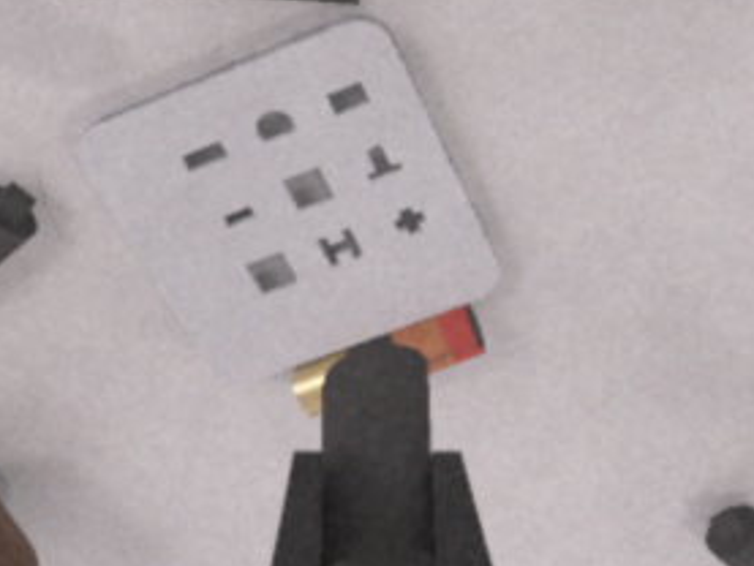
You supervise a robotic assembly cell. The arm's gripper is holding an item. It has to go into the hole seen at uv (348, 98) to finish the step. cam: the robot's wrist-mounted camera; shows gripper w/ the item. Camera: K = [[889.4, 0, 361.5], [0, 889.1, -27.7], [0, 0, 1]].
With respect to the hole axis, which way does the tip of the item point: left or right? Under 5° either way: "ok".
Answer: ok
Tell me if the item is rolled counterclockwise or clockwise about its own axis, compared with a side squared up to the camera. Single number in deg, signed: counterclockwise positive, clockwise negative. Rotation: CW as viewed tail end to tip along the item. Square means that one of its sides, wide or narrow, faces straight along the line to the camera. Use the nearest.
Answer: 25
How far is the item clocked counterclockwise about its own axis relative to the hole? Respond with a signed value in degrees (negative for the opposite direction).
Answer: 1
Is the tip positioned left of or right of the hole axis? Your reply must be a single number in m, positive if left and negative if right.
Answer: -0.0055
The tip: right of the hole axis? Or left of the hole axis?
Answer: right
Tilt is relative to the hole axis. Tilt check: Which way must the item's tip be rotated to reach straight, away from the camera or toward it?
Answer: The tip must be rotated 4° away from the camera.
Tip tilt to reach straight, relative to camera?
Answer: 4° away from the camera.
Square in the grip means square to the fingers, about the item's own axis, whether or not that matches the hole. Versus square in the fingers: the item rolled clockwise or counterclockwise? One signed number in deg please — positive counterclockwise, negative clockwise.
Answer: 26
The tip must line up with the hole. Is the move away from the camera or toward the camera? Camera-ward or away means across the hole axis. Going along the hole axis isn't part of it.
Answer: toward
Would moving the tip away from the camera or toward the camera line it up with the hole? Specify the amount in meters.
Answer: toward, 0.0150 m
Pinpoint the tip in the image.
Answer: (374, 349)
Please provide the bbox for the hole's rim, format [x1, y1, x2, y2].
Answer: [325, 80, 371, 116]
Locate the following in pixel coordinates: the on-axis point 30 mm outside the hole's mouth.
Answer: (345, 166)
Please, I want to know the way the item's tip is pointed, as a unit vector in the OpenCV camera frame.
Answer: [0.00, -0.40, 0.92]
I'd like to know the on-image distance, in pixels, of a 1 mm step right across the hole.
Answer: 4.2
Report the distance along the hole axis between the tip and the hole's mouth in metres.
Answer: 0.0649 m
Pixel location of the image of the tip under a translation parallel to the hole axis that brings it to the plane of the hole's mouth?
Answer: (370, 154)
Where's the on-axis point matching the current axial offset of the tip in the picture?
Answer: (342, 276)
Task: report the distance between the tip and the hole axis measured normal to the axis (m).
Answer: 0.0160 m
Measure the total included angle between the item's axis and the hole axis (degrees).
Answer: 4°
